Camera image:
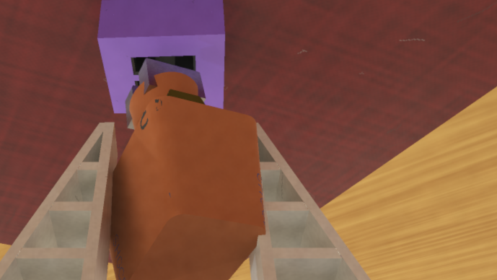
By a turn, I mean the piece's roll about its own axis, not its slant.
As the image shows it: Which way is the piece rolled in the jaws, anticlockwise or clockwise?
Clockwise
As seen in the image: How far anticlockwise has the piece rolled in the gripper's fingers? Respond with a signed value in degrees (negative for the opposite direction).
-23.5
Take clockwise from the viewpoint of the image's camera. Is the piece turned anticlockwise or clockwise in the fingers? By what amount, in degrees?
23.5° clockwise
